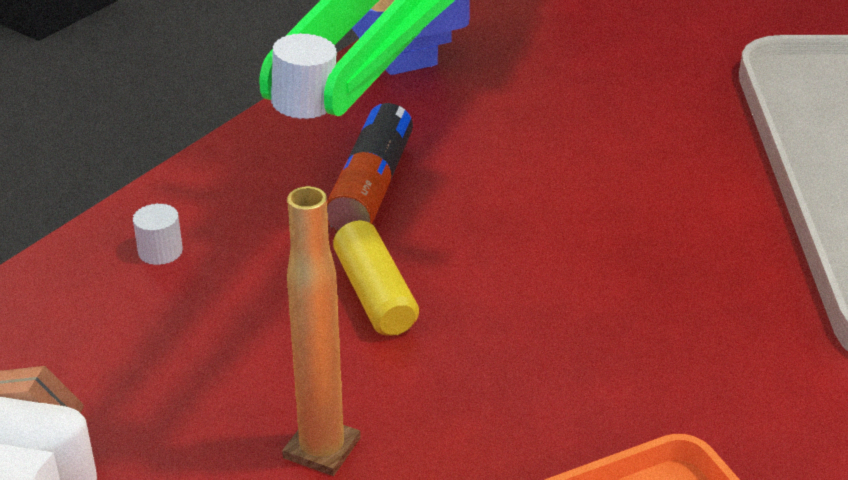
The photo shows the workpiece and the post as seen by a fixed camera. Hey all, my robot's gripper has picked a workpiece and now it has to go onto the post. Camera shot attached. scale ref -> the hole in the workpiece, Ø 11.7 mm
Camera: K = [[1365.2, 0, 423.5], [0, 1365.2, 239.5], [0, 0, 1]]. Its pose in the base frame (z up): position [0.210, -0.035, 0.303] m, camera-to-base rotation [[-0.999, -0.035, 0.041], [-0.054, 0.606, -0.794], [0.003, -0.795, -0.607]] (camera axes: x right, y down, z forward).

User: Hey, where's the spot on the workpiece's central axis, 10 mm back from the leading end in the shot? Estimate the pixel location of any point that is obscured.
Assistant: [303, 68]
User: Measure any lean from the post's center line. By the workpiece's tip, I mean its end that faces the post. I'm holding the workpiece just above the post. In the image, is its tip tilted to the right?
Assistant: No
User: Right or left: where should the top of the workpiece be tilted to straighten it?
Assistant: left
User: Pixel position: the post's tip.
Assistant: [306, 197]
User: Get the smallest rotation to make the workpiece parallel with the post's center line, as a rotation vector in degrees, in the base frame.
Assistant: [0, 5, 0]
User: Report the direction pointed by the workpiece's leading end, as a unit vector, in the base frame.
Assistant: [0.09, 0.00, -1.00]
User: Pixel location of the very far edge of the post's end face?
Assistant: [306, 186]
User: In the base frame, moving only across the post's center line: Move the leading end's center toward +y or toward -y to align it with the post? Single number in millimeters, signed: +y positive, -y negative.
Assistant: +8.2
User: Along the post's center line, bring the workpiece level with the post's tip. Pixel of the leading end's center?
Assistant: [307, 179]
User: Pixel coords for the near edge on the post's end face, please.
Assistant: [307, 208]
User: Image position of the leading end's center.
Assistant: [302, 101]
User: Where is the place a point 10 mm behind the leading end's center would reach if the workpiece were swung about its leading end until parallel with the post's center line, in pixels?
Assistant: [300, 67]
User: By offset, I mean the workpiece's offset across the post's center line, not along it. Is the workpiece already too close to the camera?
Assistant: No
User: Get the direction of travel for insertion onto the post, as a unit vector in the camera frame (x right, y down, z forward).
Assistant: [0.00, 0.79, 0.61]
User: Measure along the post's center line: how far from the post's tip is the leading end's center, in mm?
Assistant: 24.3 mm
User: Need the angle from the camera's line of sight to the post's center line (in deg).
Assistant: 55
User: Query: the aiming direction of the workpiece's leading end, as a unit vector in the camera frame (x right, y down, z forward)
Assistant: [-0.09, 0.79, 0.61]
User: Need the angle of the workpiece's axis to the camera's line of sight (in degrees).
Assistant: 58
